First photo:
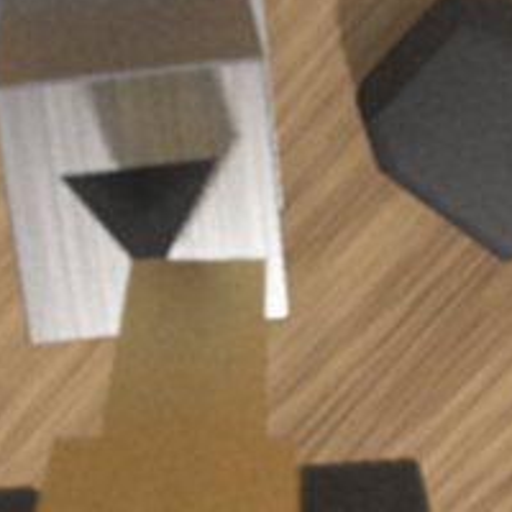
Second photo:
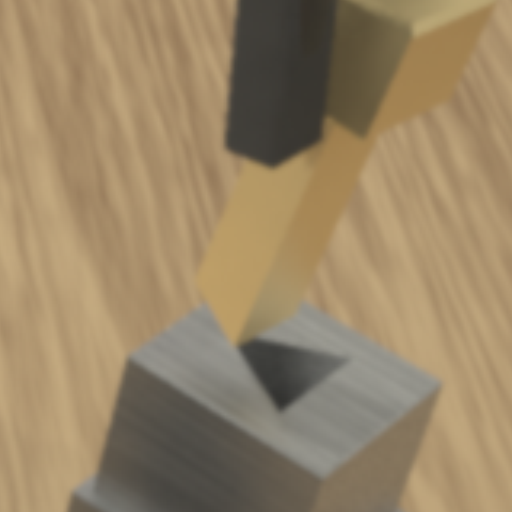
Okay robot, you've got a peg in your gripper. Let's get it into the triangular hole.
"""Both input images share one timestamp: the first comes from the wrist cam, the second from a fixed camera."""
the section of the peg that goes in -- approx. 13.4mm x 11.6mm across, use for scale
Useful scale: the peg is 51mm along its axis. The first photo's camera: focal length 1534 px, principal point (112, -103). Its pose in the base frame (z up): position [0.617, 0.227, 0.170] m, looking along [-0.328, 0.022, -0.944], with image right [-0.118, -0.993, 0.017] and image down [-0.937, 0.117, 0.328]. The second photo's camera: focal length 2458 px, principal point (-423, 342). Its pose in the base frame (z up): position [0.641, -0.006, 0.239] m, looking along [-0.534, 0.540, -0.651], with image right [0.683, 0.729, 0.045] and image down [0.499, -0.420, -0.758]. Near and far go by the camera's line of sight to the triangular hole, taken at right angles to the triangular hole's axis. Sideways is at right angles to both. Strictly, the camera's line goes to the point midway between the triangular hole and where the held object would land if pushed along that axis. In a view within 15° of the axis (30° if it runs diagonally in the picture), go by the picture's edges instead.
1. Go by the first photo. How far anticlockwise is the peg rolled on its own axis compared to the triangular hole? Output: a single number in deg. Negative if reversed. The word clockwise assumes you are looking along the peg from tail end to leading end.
-3
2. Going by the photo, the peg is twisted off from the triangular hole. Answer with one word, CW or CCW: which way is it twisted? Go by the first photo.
CW
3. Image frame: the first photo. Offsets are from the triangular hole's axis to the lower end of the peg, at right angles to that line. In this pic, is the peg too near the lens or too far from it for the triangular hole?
Too far
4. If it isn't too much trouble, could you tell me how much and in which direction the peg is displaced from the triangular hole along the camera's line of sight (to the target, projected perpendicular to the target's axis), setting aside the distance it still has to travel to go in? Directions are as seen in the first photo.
6 mm away from the camera
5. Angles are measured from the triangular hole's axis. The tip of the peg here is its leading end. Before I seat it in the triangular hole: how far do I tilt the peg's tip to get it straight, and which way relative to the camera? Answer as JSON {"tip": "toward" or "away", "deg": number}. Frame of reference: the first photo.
{"tip": "toward", "deg": 4}
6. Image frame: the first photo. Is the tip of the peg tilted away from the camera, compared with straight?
Yes
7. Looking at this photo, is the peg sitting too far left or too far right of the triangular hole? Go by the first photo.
It's sitting too far right.
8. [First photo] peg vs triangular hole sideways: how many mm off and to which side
5 mm, right
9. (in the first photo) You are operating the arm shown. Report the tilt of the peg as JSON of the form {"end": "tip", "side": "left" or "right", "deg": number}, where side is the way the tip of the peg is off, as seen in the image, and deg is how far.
{"end": "tip", "side": "right", "deg": 6}
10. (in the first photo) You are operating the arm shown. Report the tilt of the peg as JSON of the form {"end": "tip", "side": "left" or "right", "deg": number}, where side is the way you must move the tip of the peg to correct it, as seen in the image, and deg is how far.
{"end": "tip", "side": "left", "deg": 6}
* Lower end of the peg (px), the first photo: (200, 293)
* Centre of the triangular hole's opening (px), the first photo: (143, 207)
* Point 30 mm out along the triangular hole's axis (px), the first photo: (156, 394)
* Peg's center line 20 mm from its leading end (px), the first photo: (190, 414)
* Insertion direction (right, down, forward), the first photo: [-0.02, -0.33, 0.94]
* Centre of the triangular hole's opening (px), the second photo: (285, 367)
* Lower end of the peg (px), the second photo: (240, 314)
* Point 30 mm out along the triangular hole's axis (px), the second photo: (343, 181)
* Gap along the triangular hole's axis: 8 mm
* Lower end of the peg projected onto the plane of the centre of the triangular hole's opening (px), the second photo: (227, 360)
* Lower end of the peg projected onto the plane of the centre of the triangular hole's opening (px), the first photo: (195, 250)
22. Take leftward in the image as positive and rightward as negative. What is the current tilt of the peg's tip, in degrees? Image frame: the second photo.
6°
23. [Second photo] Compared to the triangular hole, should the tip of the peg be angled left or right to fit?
Right.
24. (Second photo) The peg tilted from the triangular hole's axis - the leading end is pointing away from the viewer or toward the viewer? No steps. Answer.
Toward
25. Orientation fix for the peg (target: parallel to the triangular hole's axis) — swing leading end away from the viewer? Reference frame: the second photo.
Yes
